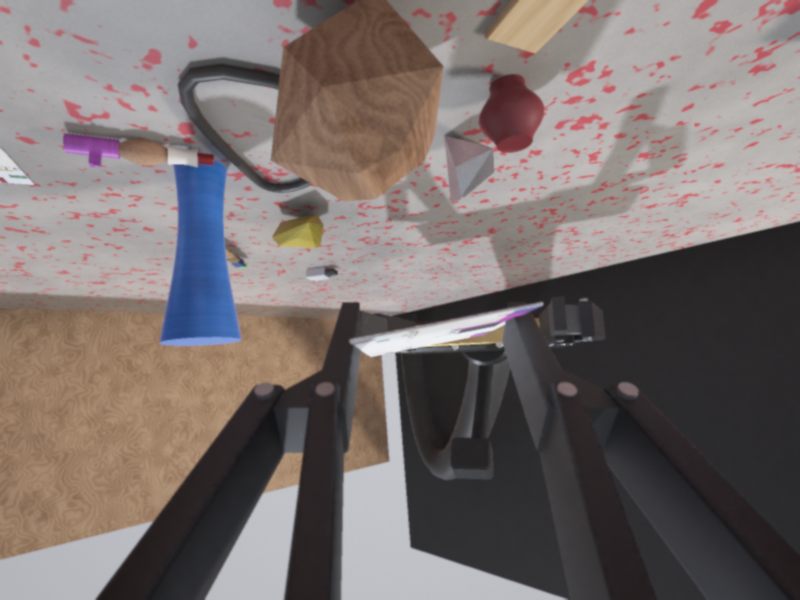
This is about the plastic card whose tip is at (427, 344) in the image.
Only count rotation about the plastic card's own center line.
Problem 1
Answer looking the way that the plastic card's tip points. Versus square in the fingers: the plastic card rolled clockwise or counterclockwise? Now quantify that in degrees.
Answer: counterclockwise, 11°
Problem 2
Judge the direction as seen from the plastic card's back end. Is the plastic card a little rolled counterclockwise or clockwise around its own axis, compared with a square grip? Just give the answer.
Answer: counterclockwise
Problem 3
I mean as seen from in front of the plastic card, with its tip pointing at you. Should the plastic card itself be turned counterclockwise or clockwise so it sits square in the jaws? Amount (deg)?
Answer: counterclockwise, 11°
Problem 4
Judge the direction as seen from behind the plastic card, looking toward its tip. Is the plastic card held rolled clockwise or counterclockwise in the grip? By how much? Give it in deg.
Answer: counterclockwise, 11°
